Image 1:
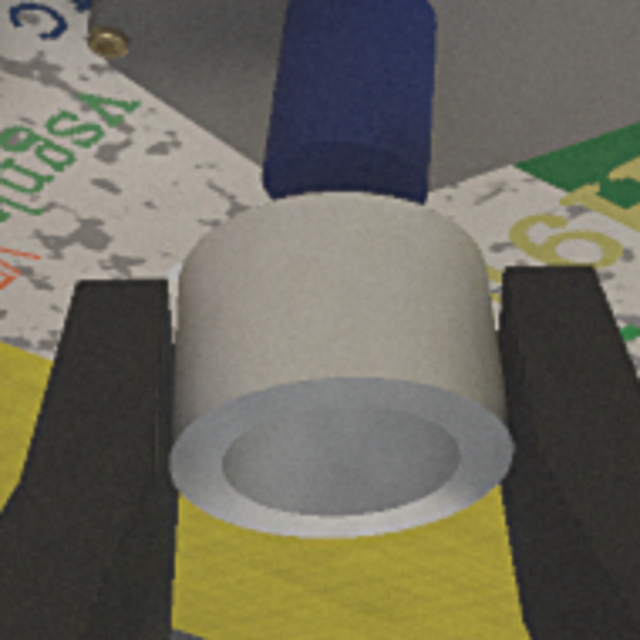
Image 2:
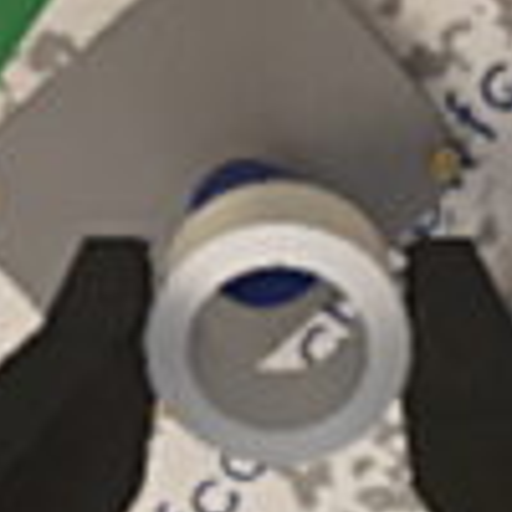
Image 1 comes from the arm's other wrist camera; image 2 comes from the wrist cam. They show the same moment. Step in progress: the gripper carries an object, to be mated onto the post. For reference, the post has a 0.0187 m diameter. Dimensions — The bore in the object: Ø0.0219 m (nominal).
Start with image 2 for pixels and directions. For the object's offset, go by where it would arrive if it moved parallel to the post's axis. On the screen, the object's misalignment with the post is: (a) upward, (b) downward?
(b) downward
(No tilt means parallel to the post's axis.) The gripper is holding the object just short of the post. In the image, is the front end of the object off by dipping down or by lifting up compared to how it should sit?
up
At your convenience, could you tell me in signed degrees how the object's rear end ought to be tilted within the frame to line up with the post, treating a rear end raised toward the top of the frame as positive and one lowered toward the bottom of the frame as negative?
+6°
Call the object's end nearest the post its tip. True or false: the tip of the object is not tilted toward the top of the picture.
False
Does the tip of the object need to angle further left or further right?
Further left
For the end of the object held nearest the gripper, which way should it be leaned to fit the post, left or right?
right
